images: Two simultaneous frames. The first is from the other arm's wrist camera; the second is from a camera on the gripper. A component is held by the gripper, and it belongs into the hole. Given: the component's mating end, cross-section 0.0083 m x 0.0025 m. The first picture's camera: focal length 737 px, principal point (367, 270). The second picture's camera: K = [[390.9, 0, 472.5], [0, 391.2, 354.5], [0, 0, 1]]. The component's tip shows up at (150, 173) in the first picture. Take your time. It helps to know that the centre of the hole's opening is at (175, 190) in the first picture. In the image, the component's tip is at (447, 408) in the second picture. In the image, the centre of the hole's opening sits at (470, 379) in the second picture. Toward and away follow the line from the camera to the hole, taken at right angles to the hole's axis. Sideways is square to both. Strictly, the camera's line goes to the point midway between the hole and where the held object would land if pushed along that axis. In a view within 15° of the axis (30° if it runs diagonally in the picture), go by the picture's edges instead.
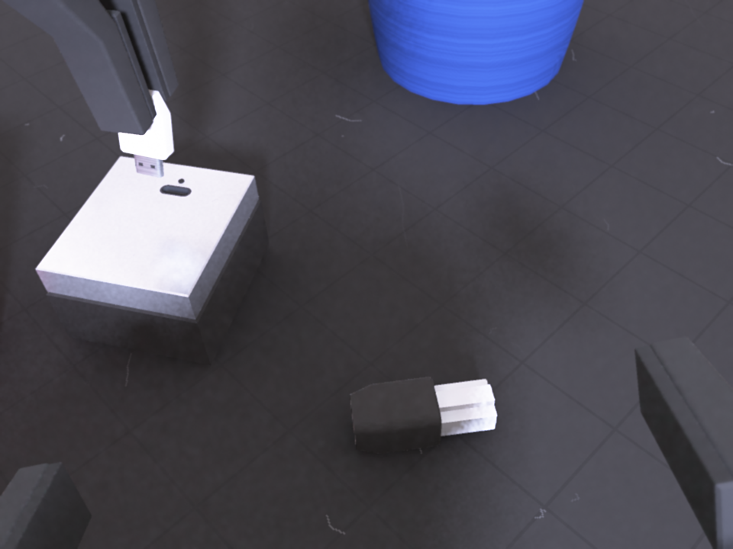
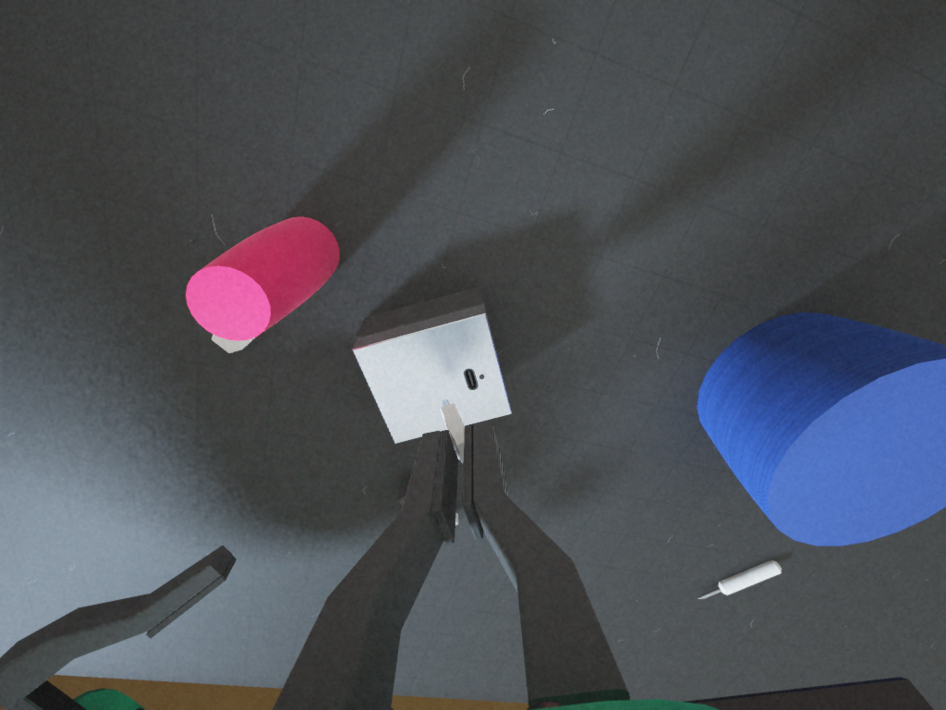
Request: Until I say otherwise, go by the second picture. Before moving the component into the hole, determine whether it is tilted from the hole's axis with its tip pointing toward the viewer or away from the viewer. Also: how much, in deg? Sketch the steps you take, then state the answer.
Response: Tip at (447, 408)
20 mm back along its center line: (461, 443)
If it were straight, that would be at (448, 445)
The difference has a component of 0.7 px away from the viewer
At about 2.52 px/mm, that's 0.7 / 2.52 = 0.3 mm
Its rear end leans asin(0.3 / 20) = 1° that way, so its tip points toward the viewer
Final answer: toward, 1 degree
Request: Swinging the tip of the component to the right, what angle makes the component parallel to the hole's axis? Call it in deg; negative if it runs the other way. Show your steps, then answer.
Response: Tip at (447, 408)
20 mm back along its center line: (461, 443)
If it were straight, that would be at (448, 445)
The difference has a component of 13.6 px to the right
At about 3.21 px/mm, that's 13.6 / 3.21 = 4.2 mm
Its rear end leans asin(4.2 / 20) = 12° that way, so its tip points to the left
Final answer: 12
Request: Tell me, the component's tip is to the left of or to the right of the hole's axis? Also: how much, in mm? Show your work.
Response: Tip at (447, 408), hole at (470, 379)
Gap along the axis ≈ 14.8 mm
Pushed straight in, it lands at (446, 386)
Its miss has a component of 24.7 px to the left
Scale that way ≈ 2.57 px/mm
Offset = 24.7 / 2.57 = 9.6 mm
Final answer: left, 9.6 mm
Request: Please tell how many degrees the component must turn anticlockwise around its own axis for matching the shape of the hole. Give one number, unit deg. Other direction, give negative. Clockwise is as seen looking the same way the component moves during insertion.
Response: 1
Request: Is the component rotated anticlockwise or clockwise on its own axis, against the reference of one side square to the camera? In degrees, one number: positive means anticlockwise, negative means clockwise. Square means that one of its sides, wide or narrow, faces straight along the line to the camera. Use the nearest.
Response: -3
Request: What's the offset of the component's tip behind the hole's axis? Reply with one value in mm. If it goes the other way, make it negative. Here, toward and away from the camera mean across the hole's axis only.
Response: 2.3
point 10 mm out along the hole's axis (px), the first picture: (168, 165)
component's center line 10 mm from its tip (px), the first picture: (146, 141)
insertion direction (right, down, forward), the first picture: [0.03, 0.68, 0.74]
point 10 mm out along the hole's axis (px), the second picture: (472, 393)
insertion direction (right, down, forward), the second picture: [-0.07, -0.45, 0.89]
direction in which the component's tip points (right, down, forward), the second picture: [-0.28, -0.44, 0.85]
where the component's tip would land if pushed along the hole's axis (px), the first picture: (162, 212)
